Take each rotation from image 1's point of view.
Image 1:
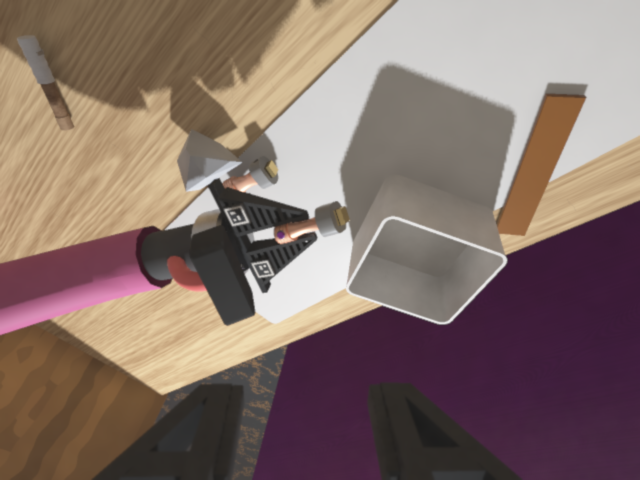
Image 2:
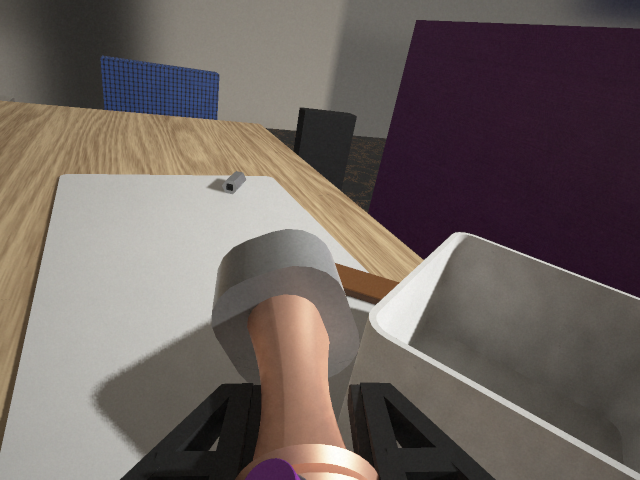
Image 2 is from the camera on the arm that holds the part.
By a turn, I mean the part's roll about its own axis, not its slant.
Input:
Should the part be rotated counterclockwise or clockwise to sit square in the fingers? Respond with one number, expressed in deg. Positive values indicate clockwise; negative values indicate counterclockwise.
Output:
-19

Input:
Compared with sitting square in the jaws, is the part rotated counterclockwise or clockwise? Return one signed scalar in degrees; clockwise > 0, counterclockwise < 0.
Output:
19
